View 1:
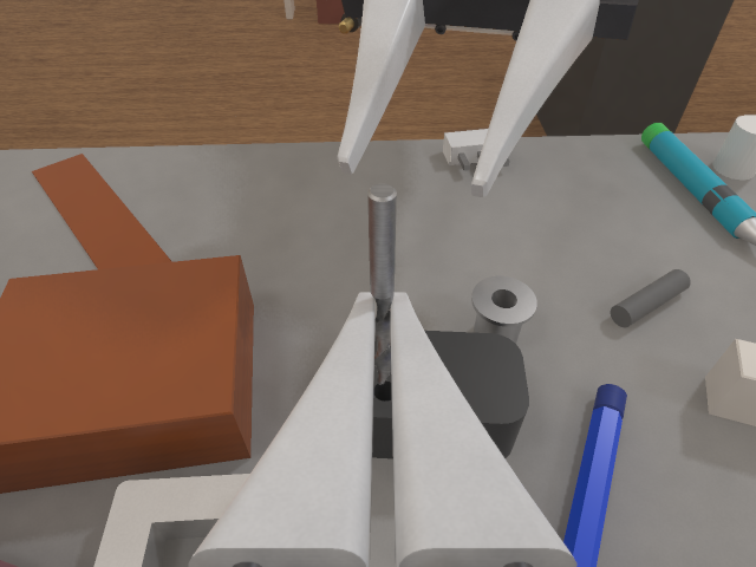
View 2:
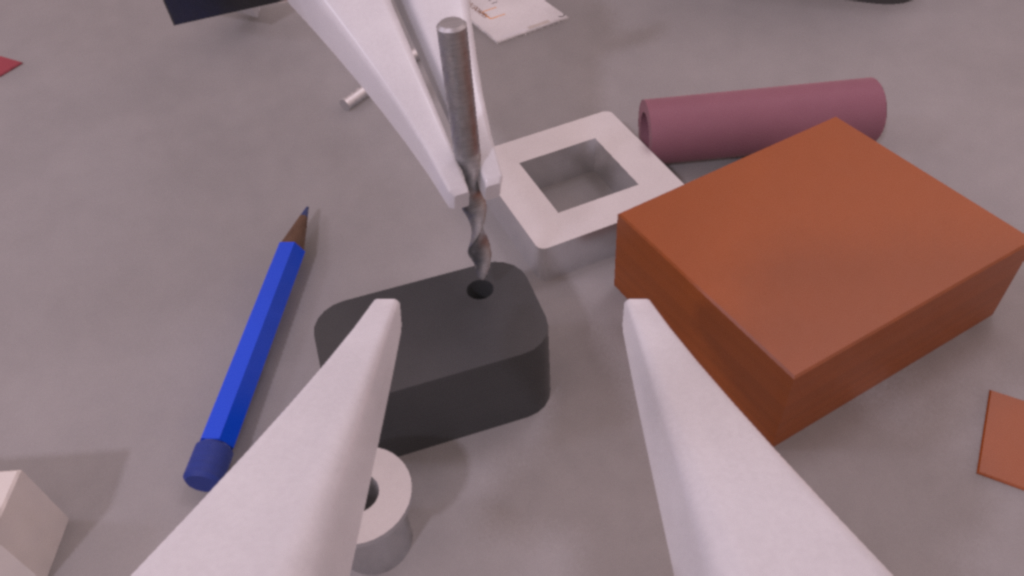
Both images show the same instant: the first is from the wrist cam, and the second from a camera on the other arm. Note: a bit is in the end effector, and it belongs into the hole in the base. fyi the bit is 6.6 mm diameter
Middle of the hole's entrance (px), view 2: (480, 289)
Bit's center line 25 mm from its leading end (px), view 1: (382, 329)
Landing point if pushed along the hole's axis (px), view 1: (382, 389)
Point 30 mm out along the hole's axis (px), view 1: (385, 336)
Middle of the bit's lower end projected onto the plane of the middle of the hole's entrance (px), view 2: (484, 289)
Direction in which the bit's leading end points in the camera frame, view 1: [0.00, 0.69, 0.73]
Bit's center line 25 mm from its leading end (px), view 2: (473, 203)
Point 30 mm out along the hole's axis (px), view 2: (469, 210)
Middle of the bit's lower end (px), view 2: (481, 271)
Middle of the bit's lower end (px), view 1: (382, 377)
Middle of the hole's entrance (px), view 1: (385, 391)
